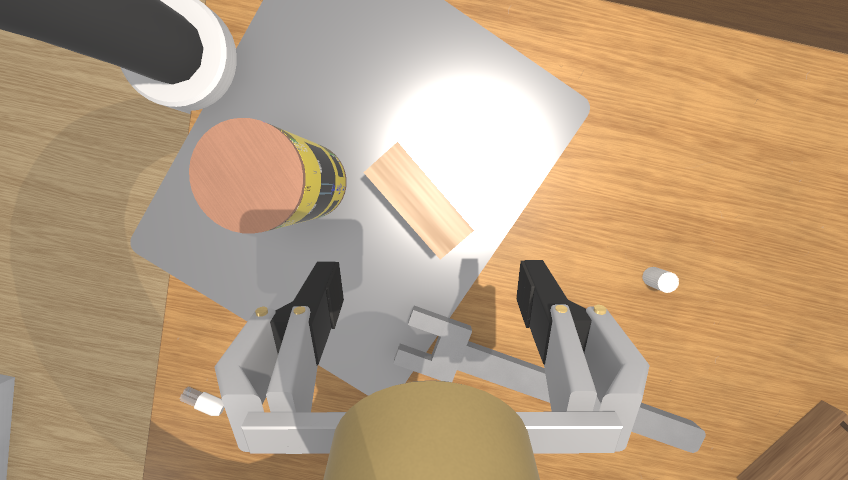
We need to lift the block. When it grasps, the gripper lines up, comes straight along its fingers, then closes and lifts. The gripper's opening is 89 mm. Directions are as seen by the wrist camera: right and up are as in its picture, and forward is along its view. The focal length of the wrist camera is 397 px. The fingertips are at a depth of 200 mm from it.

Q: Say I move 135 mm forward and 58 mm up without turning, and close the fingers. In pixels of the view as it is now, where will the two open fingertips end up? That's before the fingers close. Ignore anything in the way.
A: (375, 196) and (480, 195)

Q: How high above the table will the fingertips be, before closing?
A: 15 mm

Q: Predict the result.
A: It's held firmly, and lifts cleanly.

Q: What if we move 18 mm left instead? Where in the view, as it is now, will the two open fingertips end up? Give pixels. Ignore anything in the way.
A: (306, 281) and (483, 279)

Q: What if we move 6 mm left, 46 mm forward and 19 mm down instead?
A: (347, 304) and (490, 303)
